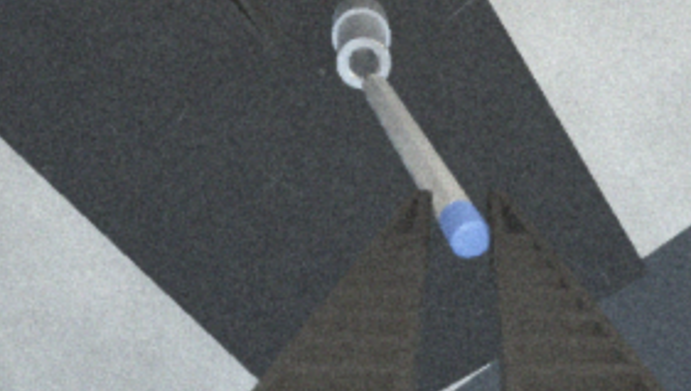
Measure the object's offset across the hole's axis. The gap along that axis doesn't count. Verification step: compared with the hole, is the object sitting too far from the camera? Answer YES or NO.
YES

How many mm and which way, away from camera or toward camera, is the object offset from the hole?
3.5 mm away from the camera.

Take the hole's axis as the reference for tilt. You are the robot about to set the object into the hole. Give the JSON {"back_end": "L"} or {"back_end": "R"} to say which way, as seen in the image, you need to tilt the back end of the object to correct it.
{"back_end": "L"}

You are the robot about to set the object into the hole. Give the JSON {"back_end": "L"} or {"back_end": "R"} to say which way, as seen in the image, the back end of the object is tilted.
{"back_end": "R"}
